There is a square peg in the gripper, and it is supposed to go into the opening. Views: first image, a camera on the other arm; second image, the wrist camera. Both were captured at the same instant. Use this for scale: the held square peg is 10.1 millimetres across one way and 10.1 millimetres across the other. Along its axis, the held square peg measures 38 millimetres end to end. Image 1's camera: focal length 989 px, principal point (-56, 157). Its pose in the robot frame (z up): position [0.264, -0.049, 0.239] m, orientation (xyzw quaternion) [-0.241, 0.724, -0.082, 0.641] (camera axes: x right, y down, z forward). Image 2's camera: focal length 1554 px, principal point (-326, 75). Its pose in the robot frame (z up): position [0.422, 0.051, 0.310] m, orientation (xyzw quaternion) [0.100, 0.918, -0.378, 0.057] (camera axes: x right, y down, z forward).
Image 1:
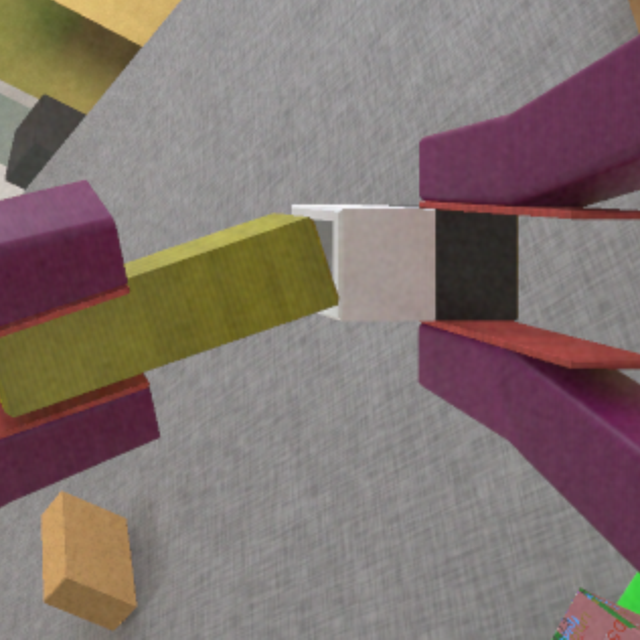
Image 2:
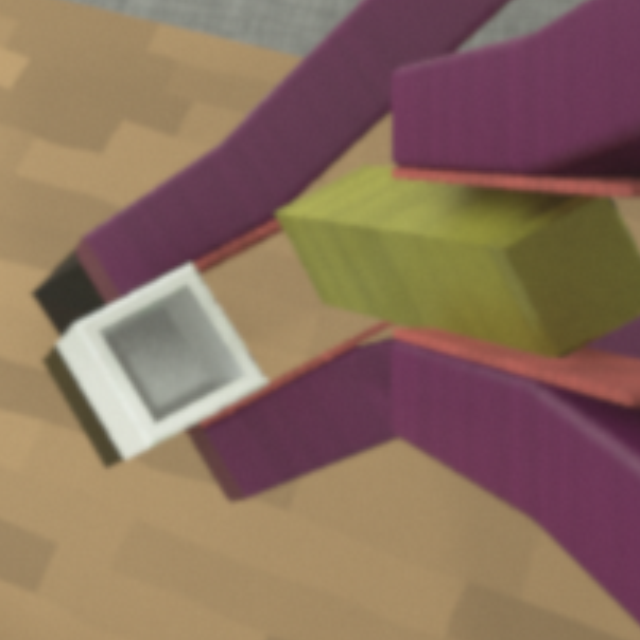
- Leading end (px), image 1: (309, 255)
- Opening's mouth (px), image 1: (313, 259)
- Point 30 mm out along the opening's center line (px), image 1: (91, 259)
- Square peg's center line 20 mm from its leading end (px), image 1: (144, 311)
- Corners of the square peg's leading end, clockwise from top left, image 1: (282, 216), (313, 220), (339, 297), (305, 287)
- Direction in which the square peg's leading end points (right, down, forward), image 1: [0.95, -0.31, 0.05]
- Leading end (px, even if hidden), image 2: (340, 233)
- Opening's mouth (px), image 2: (171, 352)
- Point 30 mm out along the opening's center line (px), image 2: (252, 295)
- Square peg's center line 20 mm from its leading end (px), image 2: (448, 251)
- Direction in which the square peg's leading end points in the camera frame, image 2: [-0.04, 0.03, 1.00]
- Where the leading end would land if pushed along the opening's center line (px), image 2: (310, 255)
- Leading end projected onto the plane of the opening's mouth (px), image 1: (388, 255)
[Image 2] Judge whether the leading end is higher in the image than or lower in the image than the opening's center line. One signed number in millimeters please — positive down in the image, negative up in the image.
-10.0
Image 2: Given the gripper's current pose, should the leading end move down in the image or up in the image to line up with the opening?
Down
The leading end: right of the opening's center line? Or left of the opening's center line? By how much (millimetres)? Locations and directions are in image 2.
15.3 mm right
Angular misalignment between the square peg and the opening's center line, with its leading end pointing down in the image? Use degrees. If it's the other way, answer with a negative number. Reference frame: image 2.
-18.0
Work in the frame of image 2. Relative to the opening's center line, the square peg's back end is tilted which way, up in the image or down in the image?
Down
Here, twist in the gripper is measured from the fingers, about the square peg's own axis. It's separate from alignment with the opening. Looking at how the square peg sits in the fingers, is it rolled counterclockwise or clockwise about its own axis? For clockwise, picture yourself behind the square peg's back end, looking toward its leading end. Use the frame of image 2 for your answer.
Counterclockwise
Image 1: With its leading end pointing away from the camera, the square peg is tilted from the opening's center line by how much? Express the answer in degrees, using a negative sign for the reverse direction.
-4.4
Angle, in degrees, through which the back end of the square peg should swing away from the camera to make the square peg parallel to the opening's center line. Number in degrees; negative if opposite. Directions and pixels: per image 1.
-4.4
